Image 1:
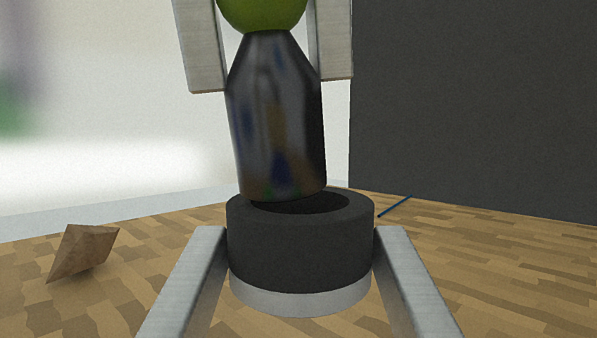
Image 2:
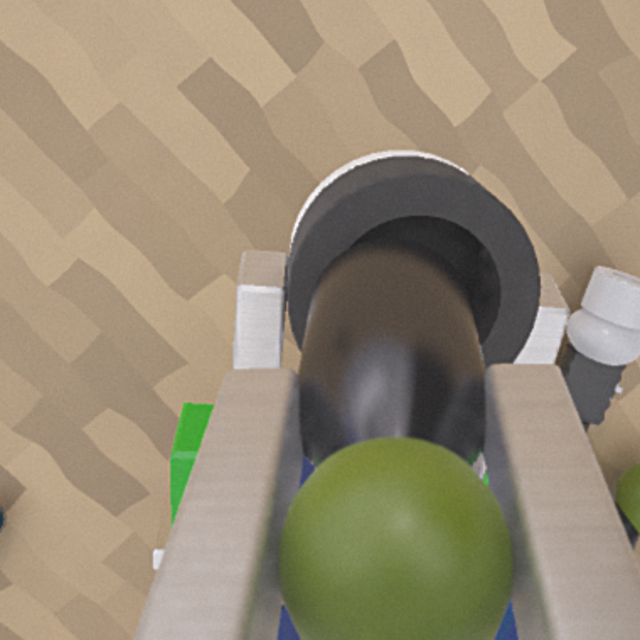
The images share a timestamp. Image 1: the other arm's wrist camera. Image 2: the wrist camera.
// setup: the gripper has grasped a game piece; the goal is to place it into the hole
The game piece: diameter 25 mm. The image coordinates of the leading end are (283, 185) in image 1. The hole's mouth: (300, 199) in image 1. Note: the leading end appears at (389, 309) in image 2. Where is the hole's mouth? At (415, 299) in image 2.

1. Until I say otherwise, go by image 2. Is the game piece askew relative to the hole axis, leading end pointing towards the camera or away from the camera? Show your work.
If it were straight, the game piece would be seen about 22° from end-on
It's seen about 28° from end-on
Its tail end leans 28 - 22 = 6° away from the camera, so its leading end points towards the camera
Answer: towards
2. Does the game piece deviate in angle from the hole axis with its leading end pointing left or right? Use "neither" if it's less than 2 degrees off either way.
right
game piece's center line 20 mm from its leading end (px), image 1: (275, 115)
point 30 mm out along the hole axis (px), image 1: (300, 92)
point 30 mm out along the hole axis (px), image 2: (451, 382)
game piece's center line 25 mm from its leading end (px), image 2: (391, 403)
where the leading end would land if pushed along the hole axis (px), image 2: (387, 300)
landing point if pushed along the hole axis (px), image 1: (283, 200)
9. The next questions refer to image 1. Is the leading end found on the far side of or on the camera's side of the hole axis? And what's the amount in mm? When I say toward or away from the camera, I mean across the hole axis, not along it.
0.4 mm to the camera's side
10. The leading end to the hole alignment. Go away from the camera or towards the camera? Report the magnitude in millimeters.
0.4 mm away
